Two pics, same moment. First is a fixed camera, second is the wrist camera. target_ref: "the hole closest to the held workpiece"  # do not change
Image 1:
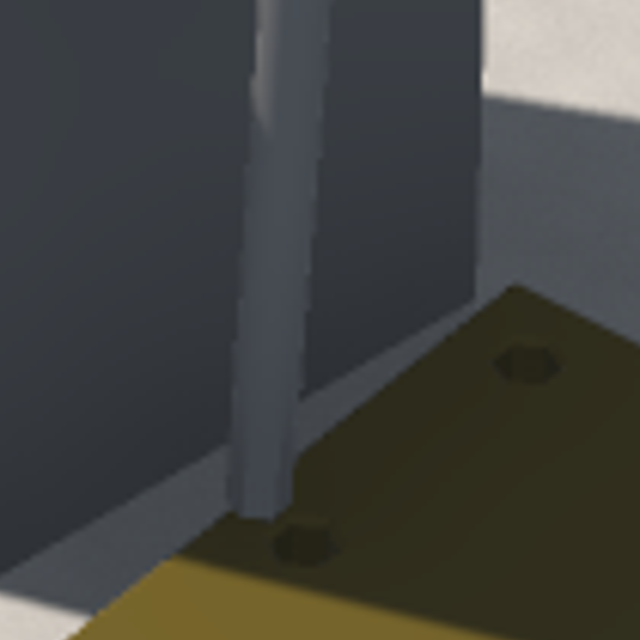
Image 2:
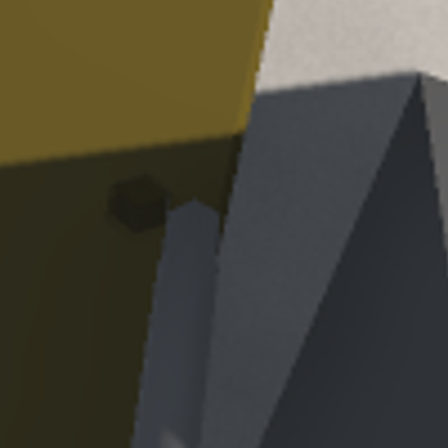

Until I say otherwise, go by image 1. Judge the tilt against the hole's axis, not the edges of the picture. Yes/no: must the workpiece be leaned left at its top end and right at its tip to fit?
yes
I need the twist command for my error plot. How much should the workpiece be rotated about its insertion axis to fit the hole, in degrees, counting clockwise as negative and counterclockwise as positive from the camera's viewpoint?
-10°
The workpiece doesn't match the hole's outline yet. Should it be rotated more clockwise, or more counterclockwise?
It should be rotated more clockwise.
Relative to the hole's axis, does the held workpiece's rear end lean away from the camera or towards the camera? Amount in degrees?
away, 1°
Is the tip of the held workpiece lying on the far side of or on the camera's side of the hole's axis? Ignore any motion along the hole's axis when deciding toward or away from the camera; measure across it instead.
far side
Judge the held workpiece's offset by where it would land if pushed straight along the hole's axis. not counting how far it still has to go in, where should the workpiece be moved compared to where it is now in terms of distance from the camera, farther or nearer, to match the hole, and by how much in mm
nearer, 4 mm
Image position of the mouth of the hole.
[303, 540]
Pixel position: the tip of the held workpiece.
[258, 503]
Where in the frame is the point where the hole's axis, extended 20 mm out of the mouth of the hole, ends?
[304, 380]
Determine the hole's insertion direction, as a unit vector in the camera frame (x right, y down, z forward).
[-0.03, 0.73, 0.69]
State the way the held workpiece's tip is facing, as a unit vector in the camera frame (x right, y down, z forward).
[-0.08, 0.73, 0.67]
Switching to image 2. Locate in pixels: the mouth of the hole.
[141, 208]
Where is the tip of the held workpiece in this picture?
[193, 225]
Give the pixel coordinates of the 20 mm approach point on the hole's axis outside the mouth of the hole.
[135, 293]
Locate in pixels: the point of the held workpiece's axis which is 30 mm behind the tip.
[175, 369]
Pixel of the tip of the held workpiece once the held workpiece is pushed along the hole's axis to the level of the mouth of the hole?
[194, 219]
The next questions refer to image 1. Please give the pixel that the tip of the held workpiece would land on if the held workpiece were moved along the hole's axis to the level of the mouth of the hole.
[258, 514]
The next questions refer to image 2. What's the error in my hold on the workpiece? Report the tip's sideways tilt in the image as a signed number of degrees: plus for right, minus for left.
2°
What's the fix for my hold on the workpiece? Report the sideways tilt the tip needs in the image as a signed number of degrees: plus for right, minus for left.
-2°
